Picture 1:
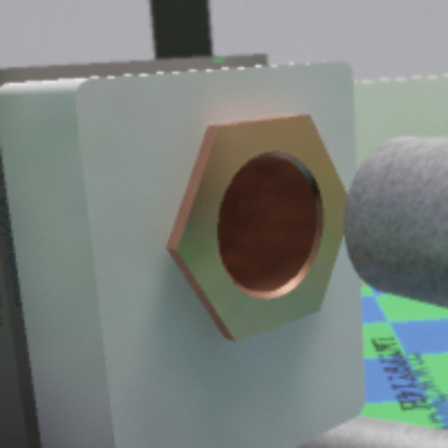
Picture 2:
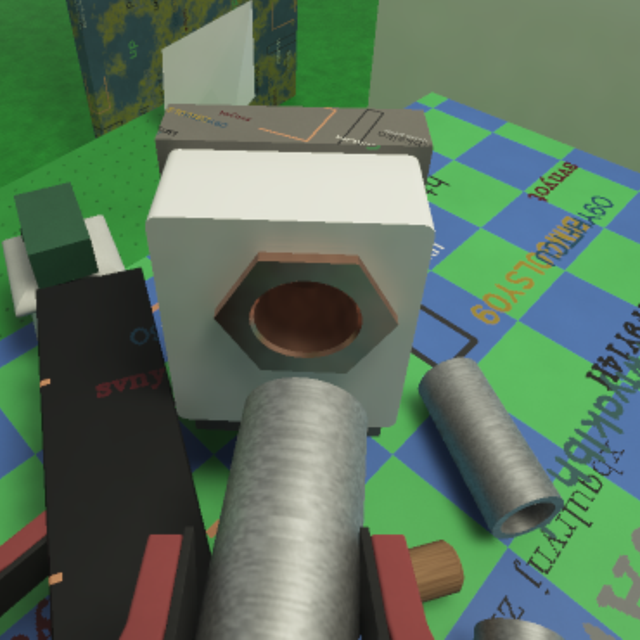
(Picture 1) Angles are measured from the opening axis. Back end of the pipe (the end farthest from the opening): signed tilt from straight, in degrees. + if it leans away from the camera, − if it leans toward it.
-5°

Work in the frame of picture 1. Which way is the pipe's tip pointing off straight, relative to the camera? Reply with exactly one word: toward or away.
away

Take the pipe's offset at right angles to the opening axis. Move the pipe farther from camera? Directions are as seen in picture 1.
Yes

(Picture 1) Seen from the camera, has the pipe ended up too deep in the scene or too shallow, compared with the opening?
Too shallow

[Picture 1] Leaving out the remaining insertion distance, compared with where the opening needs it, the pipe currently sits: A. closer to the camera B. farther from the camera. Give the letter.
A

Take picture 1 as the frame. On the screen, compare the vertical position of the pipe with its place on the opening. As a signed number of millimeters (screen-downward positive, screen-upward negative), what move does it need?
+4.5 mm

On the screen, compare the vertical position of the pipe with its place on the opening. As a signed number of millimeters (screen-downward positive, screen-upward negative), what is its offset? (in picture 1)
-4.5 mm

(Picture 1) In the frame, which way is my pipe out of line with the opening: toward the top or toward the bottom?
top
